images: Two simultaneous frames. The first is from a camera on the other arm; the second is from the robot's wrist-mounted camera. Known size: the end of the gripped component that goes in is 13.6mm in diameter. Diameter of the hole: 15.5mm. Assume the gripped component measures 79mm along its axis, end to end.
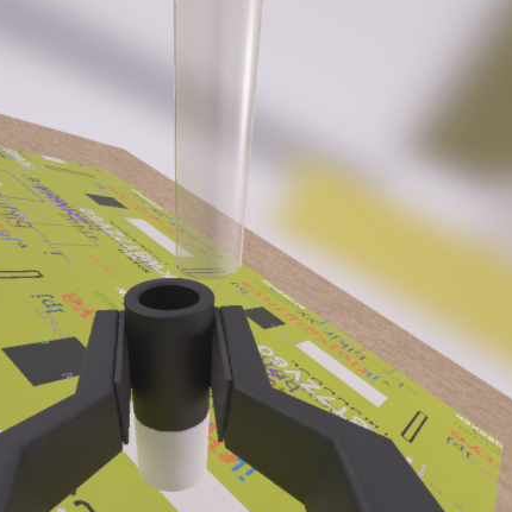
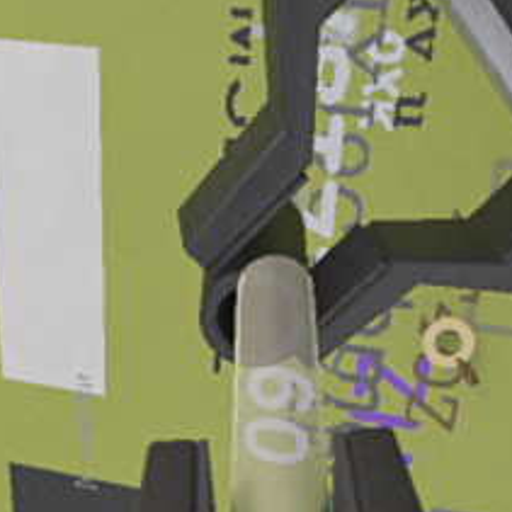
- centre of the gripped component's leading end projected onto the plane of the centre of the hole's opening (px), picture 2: [274, 255]
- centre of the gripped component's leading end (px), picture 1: [207, 268]
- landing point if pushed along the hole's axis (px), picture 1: [206, 317]
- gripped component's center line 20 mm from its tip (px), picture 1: [211, 163]
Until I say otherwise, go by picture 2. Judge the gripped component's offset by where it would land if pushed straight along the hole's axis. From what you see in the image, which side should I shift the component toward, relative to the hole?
The left
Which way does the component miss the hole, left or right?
right
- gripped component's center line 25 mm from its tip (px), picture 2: [276, 369]
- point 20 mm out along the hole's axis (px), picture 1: [167, 212]
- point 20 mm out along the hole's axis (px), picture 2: [255, 381]
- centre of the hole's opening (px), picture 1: [168, 295]
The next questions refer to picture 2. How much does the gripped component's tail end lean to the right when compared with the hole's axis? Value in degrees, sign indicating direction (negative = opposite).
0
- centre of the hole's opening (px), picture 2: [255, 321]
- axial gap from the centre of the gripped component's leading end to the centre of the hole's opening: 11.7 mm
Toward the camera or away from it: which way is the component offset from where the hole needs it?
Toward
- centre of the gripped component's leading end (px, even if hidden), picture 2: [275, 287]
